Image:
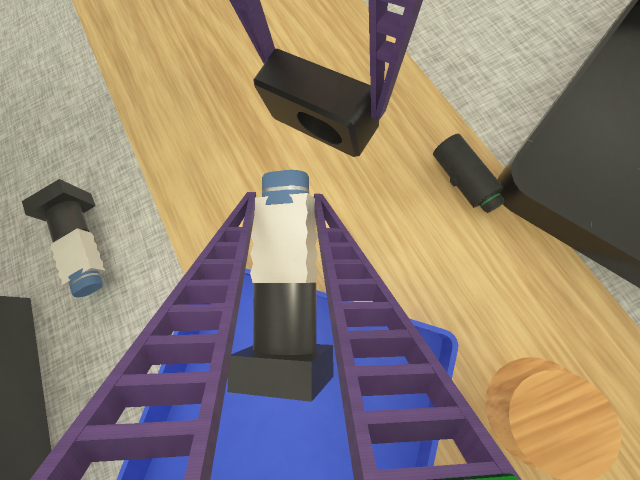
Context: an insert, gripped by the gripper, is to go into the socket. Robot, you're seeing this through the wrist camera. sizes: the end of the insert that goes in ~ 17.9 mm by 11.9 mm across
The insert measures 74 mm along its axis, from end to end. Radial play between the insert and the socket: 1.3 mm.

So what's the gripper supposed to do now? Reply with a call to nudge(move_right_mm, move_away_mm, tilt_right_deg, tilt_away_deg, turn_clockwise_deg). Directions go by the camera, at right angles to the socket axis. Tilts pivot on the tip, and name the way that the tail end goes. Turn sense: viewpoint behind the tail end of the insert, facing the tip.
nudge(0.7, 0.7, -31, 10, 3)

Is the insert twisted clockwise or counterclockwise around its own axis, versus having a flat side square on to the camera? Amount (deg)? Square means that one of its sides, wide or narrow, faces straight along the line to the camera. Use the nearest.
23° counterclockwise

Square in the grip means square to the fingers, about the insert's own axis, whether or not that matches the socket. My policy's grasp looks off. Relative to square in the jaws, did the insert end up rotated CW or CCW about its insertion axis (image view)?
CCW

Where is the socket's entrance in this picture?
(319, 128)

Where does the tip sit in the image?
(285, 175)

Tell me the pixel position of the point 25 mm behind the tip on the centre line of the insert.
(285, 241)

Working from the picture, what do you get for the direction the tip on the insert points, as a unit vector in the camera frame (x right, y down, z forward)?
[-0.01, -0.99, 0.12]

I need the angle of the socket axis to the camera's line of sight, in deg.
69

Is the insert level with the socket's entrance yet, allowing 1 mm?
no

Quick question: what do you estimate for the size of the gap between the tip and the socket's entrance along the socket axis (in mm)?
22.5

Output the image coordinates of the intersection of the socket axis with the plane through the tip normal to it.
(286, 177)

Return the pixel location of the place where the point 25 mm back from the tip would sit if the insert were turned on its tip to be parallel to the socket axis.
(248, 231)

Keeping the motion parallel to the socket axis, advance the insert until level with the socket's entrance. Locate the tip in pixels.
(317, 127)

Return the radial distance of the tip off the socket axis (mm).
1.0
